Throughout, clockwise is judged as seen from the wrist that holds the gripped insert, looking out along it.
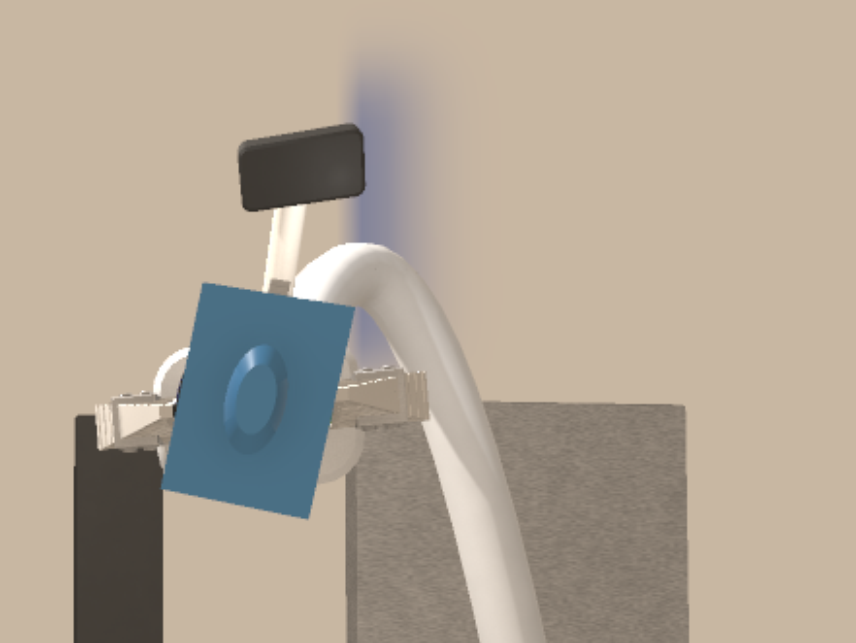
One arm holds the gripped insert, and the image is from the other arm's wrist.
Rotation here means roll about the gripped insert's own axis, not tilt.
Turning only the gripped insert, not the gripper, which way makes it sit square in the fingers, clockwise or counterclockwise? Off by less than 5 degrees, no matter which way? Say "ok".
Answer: clockwise
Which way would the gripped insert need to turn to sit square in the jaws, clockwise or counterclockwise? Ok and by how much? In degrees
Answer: clockwise, 16 degrees
